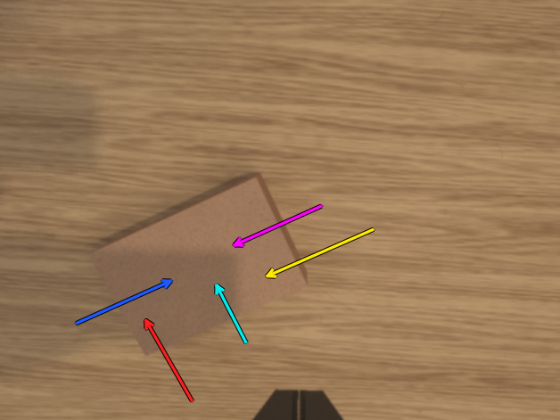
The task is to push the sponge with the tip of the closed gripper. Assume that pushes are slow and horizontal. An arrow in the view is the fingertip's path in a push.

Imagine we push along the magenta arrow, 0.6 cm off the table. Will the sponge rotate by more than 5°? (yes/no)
no
